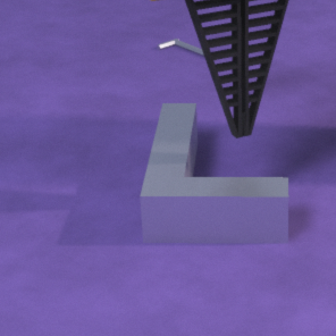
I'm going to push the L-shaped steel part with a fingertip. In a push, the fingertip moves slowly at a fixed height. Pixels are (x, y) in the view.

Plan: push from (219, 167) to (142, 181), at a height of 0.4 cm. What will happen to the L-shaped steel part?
It slides, and turns counterclockwise by about 35° (seen from above).
